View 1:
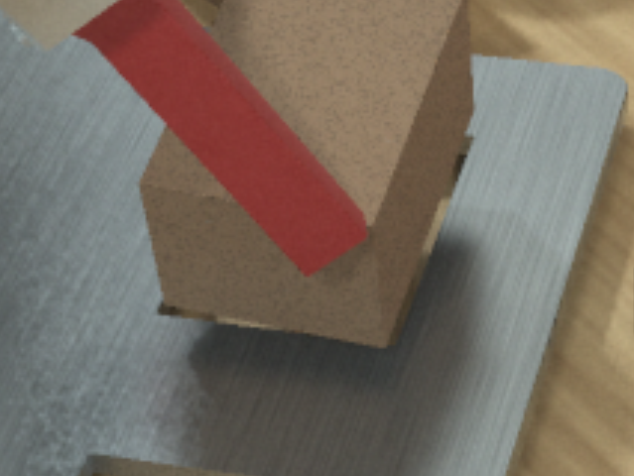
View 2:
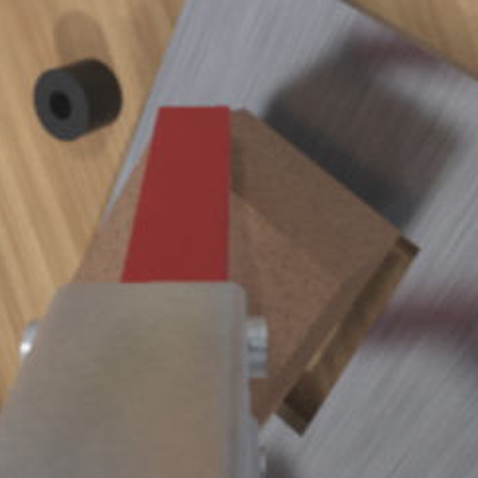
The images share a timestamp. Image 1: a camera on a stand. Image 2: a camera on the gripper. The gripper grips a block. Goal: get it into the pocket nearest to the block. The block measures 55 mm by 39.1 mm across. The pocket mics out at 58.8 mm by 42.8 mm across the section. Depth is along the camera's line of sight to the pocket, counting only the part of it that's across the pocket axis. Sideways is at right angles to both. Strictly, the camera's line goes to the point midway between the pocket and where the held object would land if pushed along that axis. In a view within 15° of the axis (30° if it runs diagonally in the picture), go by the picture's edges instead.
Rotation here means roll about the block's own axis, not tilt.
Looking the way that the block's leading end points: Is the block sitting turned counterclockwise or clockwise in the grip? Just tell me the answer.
Clockwise

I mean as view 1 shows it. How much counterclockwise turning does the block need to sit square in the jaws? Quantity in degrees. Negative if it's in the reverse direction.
+23

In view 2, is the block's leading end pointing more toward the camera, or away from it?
Away

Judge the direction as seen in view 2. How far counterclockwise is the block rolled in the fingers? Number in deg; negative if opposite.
-23
